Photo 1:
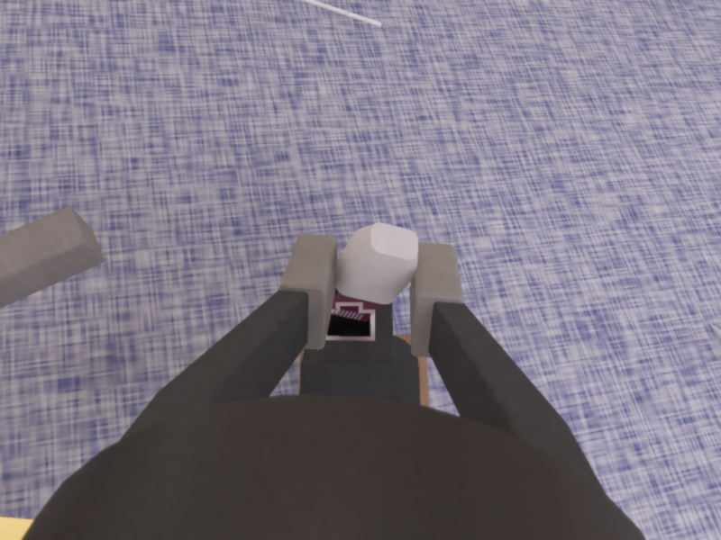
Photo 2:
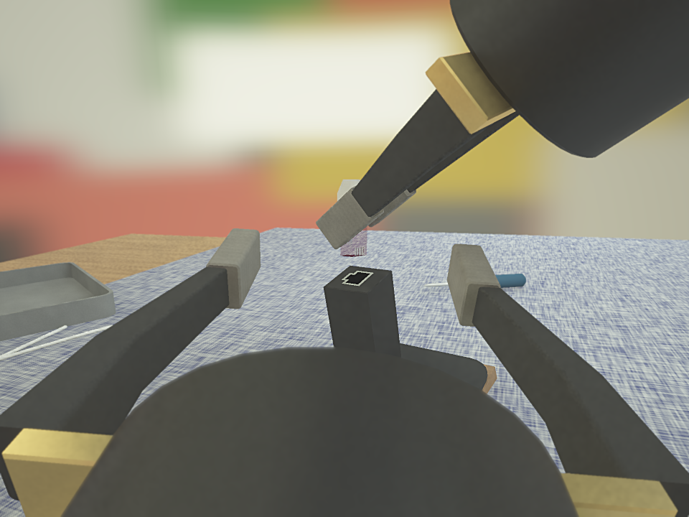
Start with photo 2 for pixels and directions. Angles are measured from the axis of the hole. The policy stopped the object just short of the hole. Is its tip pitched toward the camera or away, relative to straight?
Its tip is pitched toward the camera.

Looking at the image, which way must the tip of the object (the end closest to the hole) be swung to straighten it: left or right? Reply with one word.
right

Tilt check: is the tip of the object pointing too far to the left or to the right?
left
